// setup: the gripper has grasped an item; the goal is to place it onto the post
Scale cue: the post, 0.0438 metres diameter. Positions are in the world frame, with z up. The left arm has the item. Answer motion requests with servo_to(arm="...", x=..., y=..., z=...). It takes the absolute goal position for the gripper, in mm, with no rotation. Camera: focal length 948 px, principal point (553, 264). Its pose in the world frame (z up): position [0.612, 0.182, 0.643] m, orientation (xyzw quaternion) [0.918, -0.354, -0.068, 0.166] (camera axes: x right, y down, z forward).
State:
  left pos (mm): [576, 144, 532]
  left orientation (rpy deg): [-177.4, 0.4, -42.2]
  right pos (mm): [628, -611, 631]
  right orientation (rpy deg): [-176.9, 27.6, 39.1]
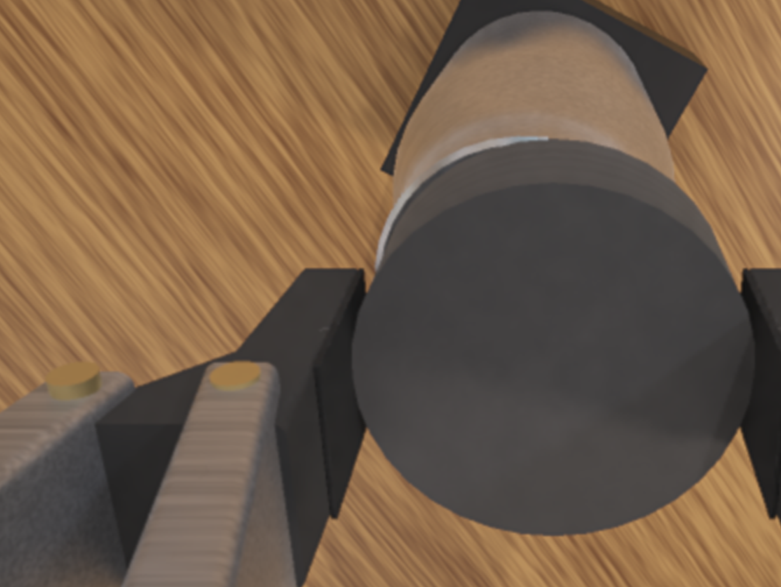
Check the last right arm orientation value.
[-176.9, 27.6, 39.1]
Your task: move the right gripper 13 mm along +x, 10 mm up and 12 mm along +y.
servo_to(arm="right", x=641, y=-599, z=641)
